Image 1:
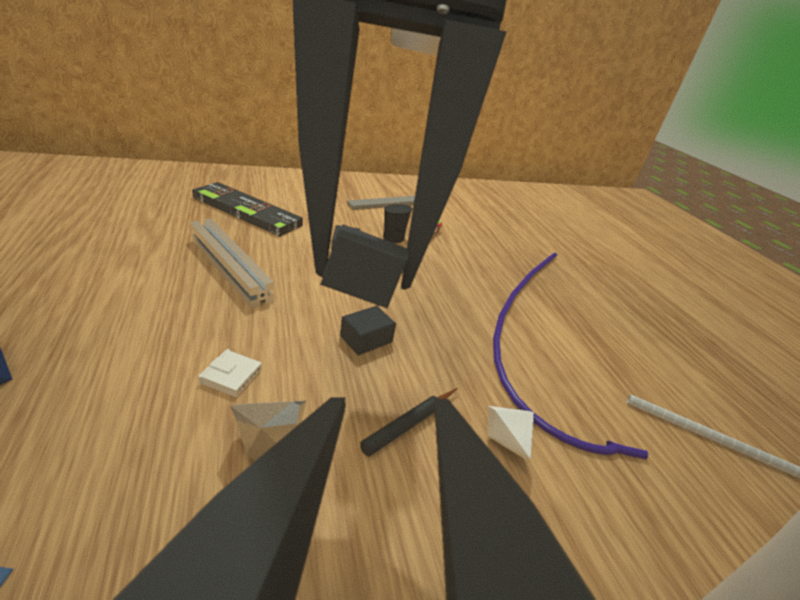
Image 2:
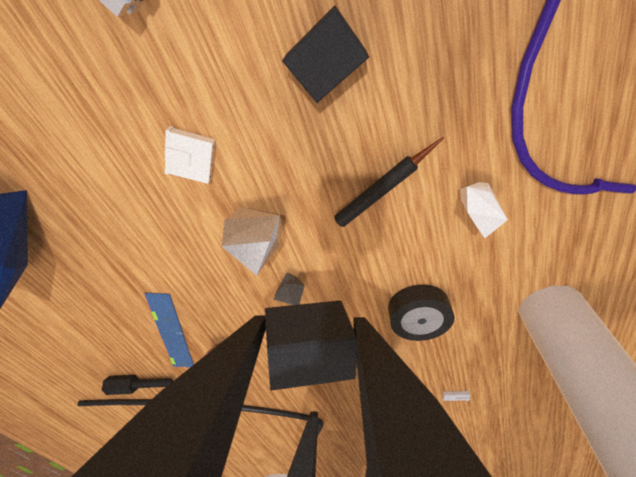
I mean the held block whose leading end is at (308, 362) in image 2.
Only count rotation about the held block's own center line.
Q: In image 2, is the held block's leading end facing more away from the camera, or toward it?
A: Away
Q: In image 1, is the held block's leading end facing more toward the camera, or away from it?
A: Toward
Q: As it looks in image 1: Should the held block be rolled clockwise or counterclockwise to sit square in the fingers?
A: Counterclockwise
